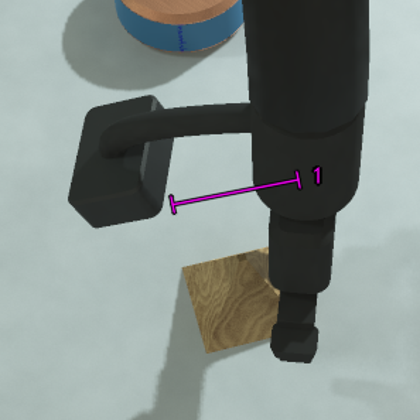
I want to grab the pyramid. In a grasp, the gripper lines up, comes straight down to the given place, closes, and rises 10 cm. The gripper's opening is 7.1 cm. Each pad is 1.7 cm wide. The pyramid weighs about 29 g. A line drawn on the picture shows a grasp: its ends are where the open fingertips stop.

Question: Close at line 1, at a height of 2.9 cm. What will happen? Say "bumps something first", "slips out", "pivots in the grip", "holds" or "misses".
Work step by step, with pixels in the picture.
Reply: Open fingertips: (172, 204) and (298, 179)
Way in: clear.
Between the pads: nothing. They close 3.1 cm to the side of it.
Answer: misses
